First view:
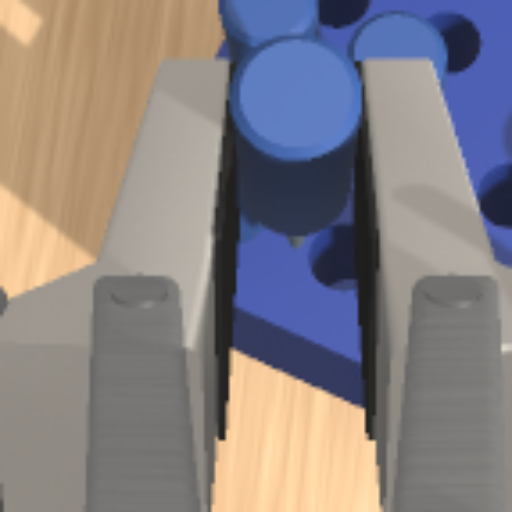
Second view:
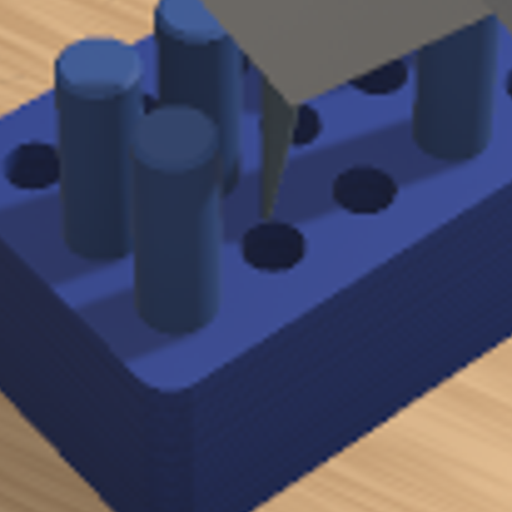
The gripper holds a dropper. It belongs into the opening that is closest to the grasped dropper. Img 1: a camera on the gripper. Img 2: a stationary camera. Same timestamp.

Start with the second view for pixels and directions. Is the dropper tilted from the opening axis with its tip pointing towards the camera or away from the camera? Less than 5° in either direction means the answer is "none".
none
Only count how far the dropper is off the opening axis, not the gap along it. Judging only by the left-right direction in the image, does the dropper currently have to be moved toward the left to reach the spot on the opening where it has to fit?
No
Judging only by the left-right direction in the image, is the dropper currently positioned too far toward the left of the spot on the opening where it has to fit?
Yes
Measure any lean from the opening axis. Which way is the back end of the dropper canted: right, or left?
It's canted right.
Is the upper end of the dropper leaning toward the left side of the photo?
No
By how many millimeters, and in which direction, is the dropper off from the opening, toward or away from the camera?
6 mm toward the camera
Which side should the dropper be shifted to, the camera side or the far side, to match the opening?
The far side, 6 mm.
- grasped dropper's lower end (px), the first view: (296,243)
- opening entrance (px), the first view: (343,257)
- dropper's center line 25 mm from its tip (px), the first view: (296,202)
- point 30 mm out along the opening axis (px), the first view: (336,198)
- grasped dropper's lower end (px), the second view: (266,217)
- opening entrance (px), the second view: (273,246)
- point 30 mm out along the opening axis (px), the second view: (274,113)
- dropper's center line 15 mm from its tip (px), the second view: (274,148)
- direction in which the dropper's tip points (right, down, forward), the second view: [-0.13, 0.79, 0.60]
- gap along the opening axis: 14 mm
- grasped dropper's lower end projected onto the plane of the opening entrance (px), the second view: (265,277)
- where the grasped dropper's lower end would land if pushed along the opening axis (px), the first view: (301,268)
